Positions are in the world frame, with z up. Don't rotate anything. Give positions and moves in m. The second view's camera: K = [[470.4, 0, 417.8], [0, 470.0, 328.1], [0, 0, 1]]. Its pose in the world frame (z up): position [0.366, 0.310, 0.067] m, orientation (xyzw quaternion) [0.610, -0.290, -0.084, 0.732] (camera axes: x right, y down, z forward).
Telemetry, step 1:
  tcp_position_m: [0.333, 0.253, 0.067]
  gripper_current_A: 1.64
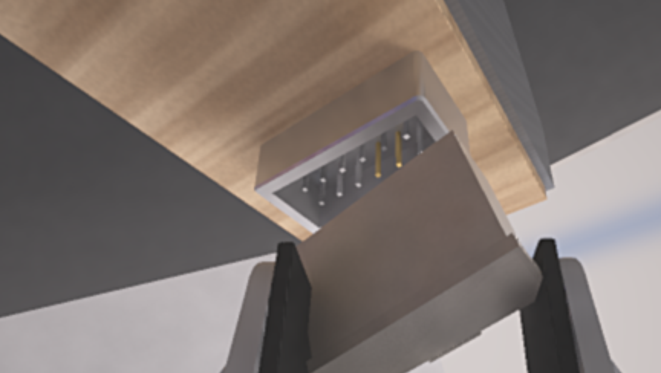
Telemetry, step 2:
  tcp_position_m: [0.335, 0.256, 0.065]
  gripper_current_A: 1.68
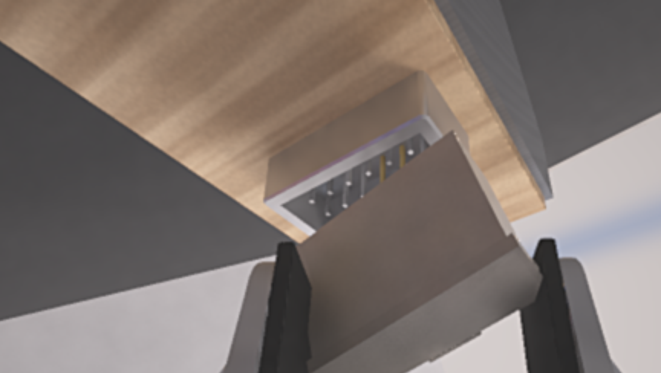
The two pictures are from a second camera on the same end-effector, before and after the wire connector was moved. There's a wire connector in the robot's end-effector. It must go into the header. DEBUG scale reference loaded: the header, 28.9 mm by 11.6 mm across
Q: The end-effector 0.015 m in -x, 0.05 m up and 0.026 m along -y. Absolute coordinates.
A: [0.320, 0.230, 0.115]
